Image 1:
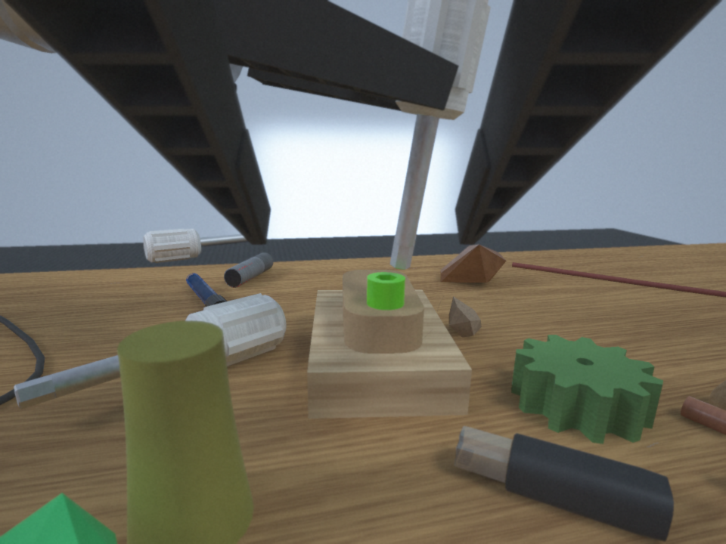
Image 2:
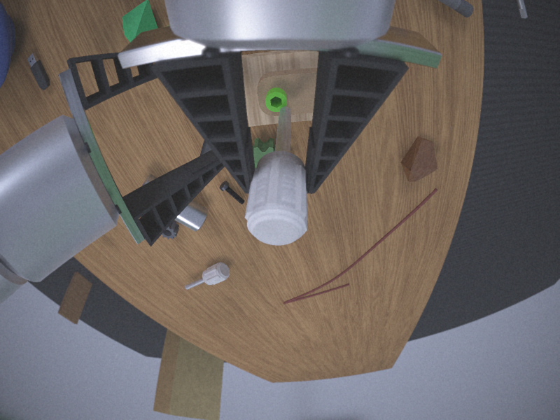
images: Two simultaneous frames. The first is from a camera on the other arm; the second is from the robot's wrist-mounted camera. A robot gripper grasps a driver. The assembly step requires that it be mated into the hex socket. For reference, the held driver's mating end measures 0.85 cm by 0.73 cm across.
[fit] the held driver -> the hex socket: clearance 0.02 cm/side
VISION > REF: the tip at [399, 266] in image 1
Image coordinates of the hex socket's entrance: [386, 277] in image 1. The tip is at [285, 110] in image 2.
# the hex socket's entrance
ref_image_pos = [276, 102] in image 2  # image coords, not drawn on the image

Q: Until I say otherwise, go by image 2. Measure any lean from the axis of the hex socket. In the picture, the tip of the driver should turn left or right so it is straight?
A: left
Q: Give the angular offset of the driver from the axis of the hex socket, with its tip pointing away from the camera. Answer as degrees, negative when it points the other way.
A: -8
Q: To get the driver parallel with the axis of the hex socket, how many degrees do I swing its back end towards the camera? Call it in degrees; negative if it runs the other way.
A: 8
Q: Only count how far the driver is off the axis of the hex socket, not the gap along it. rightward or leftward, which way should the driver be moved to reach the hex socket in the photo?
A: leftward
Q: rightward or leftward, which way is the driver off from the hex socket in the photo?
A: rightward
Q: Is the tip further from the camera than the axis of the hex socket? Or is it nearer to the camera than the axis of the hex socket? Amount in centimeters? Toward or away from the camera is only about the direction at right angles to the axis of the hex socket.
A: Further, 0.56 cm
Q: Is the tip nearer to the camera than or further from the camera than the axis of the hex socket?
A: Further
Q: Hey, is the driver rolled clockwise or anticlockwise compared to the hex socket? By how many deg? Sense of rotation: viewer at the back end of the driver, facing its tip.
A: Clockwise, 6°
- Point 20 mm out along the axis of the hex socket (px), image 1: [387, 228]
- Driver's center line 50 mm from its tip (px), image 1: [423, 142]
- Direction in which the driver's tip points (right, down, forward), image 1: [-0.15, 0.93, 0.33]
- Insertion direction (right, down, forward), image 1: [-0.02, 0.96, 0.28]
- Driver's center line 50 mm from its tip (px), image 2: [282, 155]
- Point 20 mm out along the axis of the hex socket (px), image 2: [275, 112]
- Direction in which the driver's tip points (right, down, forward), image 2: [0.06, -0.78, 0.62]
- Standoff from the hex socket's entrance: 0.28 cm
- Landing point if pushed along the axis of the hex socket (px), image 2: [285, 109]
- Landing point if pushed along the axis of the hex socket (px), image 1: [399, 273]
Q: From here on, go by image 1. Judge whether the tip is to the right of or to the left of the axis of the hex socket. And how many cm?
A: Right, 0.54 cm
